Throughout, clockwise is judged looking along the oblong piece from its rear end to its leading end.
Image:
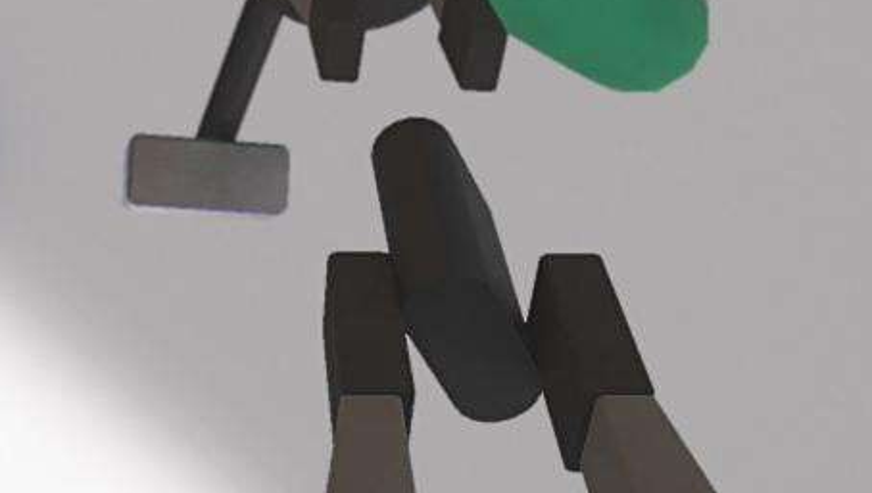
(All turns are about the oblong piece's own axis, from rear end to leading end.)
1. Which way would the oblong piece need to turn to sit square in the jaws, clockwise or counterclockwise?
Clockwise
